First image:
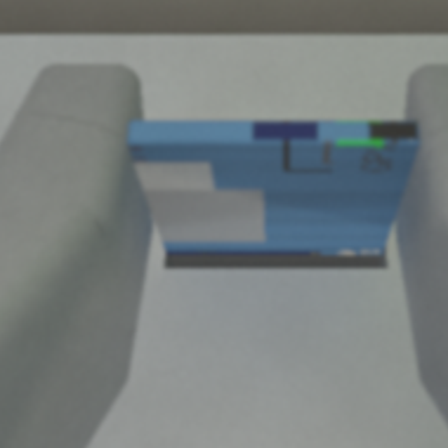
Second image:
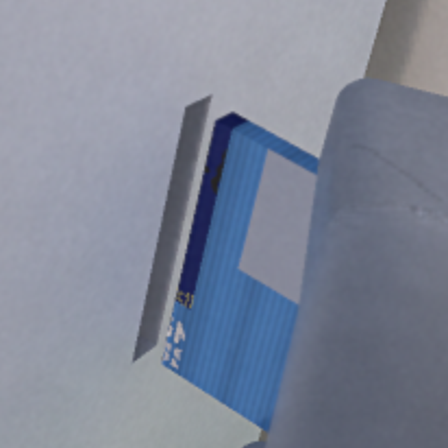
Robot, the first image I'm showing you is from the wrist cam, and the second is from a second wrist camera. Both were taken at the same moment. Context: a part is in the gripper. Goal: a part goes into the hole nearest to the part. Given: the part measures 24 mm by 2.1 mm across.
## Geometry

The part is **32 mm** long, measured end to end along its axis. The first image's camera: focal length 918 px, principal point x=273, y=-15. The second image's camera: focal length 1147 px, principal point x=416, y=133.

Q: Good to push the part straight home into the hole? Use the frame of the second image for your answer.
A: Yes. It's lined up and straight, so push it straight in.
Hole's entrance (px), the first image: x=275, y=254
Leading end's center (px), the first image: x=274, y=245
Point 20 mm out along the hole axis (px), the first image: x=276, y=194
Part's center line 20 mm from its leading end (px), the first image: x=274, y=182
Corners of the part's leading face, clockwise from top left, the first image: x=167, y=236, x=381, y=236, x=382, y=255, x=166, y=255
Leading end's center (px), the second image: x=193, y=243
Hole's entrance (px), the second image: x=170, y=235
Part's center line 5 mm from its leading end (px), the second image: x=243, y=273
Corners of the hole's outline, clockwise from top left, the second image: x=185, y=106, x=212, y=93, x=156, y=345, x=131, y=363
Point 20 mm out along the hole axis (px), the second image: x=380, y=361
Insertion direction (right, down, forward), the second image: [-0.85, -0.44, 0.30]
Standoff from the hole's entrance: 2 mm
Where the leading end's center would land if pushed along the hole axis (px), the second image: x=174, y=231
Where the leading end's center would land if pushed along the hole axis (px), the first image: x=274, y=250
